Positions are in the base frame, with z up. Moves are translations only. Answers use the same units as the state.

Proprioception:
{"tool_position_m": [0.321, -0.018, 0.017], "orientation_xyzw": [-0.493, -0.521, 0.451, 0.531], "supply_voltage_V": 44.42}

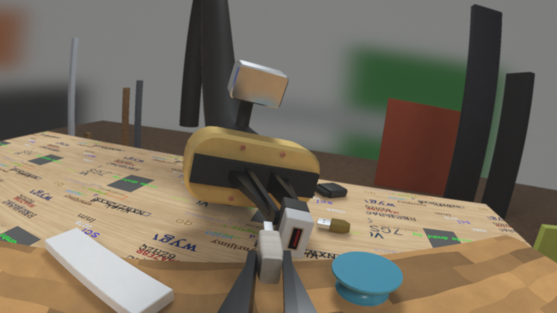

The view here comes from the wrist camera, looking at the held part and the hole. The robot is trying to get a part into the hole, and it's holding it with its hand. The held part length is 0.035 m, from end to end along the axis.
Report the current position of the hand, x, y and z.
[0.321, -0.018, 0.017]
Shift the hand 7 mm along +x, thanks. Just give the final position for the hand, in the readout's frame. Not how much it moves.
[0.328, -0.018, 0.017]
